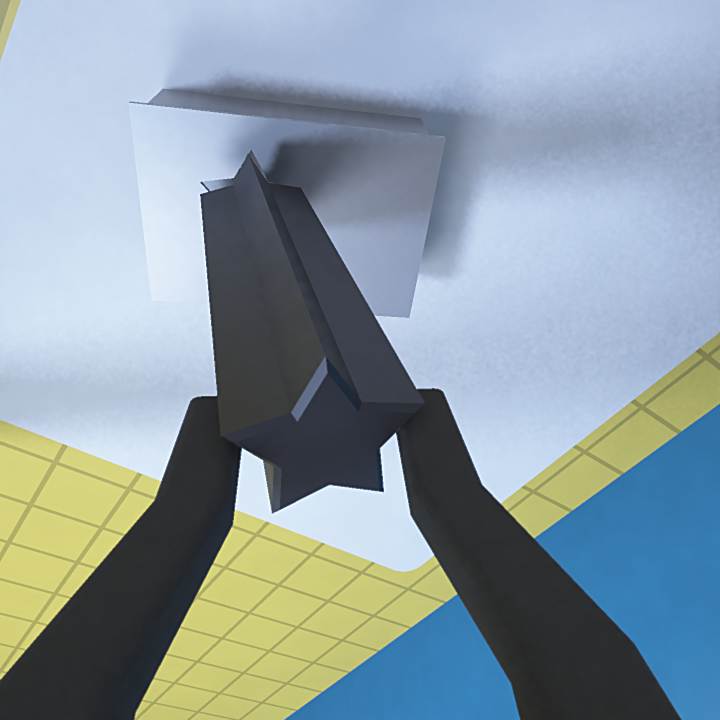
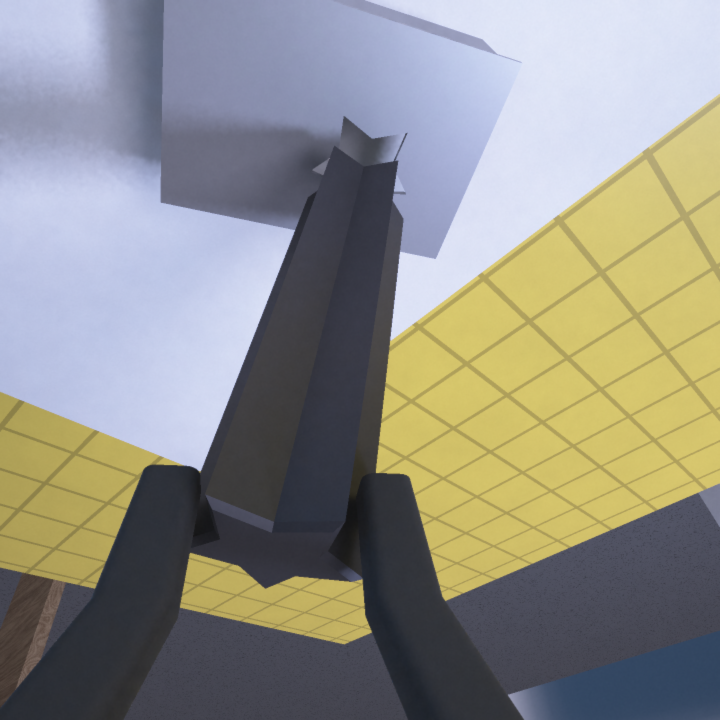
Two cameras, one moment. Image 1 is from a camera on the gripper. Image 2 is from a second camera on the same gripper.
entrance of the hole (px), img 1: (251, 202)
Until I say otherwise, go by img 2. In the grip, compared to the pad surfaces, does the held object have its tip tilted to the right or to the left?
right
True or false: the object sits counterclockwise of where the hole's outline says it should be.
True.
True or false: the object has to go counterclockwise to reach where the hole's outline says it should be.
False.
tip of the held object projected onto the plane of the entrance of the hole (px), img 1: (255, 193)
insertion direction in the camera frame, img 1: [-0.07, -0.60, 0.80]
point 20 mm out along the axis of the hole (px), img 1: (245, 223)
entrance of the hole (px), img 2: (363, 167)
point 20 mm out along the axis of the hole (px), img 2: (368, 193)
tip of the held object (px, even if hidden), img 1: (252, 205)
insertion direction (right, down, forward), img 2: [-0.09, -0.69, 0.72]
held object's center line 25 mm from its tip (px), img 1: (260, 230)
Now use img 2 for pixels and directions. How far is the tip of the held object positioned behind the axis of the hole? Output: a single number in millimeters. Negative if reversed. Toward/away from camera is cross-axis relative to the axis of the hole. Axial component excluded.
3
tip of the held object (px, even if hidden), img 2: (359, 192)
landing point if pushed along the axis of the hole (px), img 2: (356, 176)
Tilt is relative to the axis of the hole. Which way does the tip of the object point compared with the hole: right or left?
Right
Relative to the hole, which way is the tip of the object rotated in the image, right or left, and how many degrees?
Right, 11 degrees
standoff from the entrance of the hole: 12 mm
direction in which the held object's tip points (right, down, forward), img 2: [0.11, -0.70, 0.71]
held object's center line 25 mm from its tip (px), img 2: (349, 230)
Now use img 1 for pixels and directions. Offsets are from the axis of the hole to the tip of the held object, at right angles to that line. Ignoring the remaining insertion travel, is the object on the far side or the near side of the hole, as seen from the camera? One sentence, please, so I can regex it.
It is on the near side.
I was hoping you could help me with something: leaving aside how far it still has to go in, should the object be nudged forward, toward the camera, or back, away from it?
back
